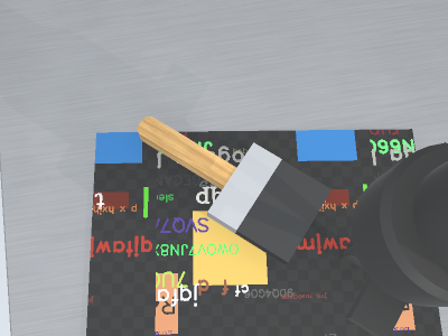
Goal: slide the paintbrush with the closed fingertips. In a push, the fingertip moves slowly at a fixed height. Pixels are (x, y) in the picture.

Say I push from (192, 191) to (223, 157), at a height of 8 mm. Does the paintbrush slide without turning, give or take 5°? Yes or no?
No
